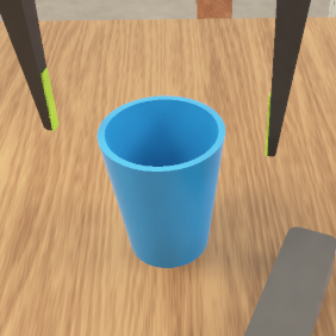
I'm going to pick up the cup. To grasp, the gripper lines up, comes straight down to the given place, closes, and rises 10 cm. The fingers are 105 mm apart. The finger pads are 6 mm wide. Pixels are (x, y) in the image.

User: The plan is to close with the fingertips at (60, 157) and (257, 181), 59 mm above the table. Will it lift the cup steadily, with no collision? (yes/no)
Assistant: yes
